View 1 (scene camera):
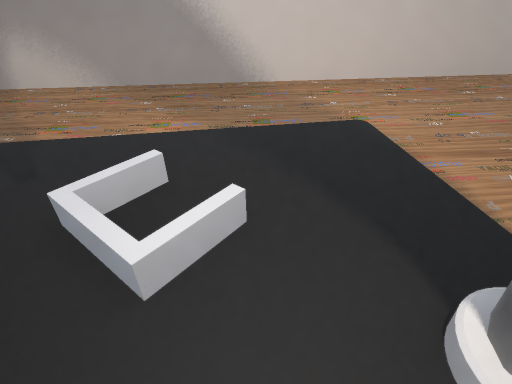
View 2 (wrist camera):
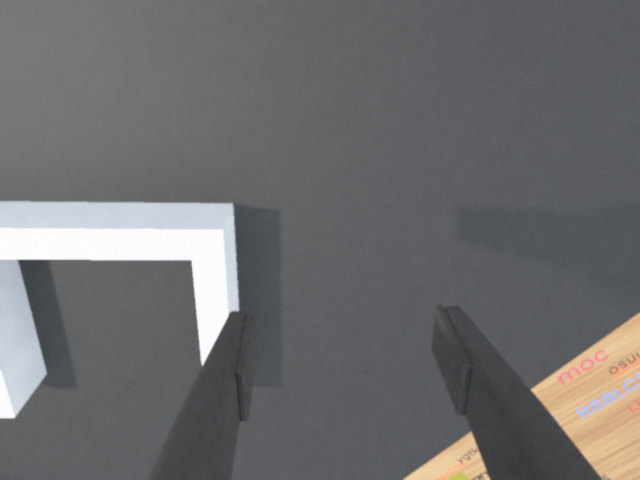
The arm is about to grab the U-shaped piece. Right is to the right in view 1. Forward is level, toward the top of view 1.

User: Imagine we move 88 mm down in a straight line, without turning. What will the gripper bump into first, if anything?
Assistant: Nothing
